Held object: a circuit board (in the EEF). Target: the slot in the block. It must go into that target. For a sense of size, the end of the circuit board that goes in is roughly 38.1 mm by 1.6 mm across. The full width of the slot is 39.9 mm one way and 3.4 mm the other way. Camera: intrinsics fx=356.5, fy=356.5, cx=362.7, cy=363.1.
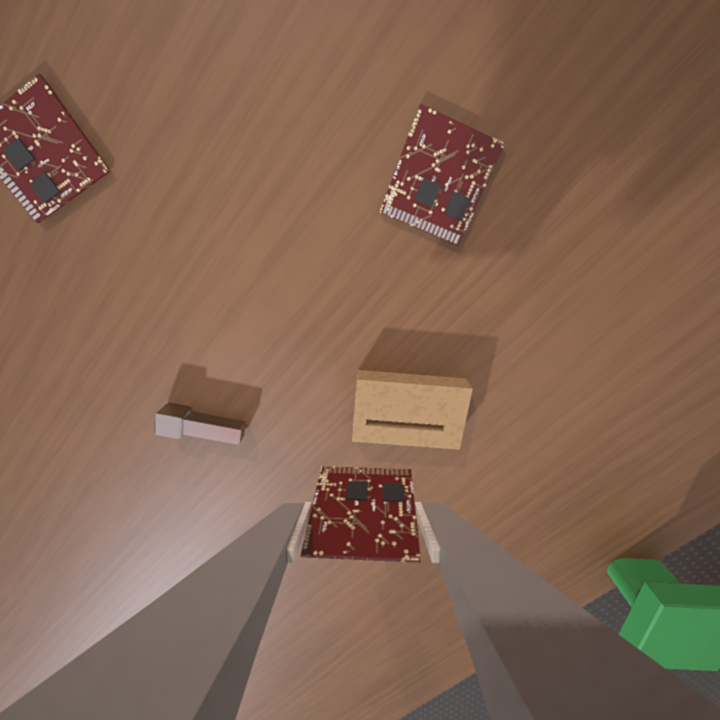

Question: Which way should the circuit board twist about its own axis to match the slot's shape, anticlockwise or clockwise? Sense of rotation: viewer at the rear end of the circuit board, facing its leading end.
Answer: Clockwise
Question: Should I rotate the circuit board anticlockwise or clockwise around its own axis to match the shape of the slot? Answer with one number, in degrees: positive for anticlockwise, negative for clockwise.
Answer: -5
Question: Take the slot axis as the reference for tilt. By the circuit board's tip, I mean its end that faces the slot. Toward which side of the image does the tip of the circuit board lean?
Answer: Right
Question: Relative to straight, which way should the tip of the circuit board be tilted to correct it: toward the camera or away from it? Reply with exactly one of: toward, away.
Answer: away
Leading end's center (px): (365, 468)
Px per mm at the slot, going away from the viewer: 1.7
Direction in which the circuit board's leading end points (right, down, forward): [0.05, -0.40, 0.92]
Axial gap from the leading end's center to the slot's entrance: 33 mm
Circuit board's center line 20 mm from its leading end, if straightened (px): (366, 503)
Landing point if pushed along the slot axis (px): (365, 428)
